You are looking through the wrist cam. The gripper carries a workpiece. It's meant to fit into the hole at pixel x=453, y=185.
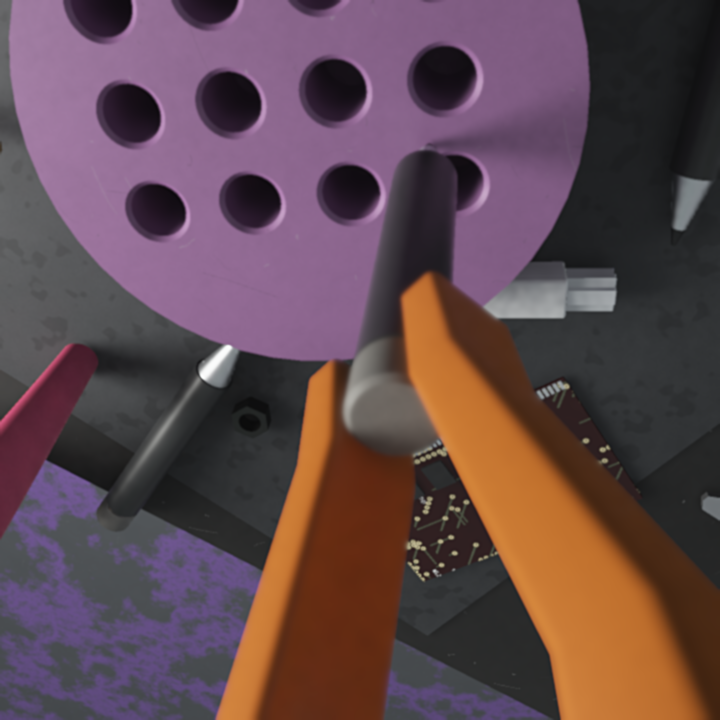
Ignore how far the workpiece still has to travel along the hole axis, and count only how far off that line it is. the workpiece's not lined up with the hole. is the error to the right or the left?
to the left
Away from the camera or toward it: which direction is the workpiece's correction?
Away from the camera.
